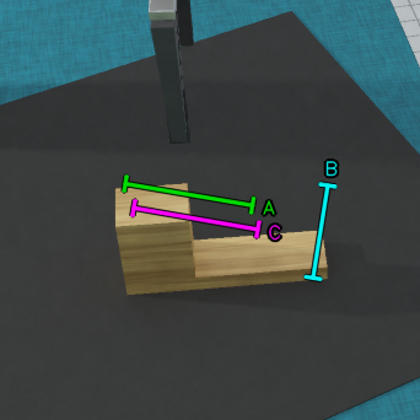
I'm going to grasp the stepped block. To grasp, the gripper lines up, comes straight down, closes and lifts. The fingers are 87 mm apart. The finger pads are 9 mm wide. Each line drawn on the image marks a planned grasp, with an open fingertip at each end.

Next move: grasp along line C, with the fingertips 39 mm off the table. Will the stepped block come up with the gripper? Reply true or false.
false
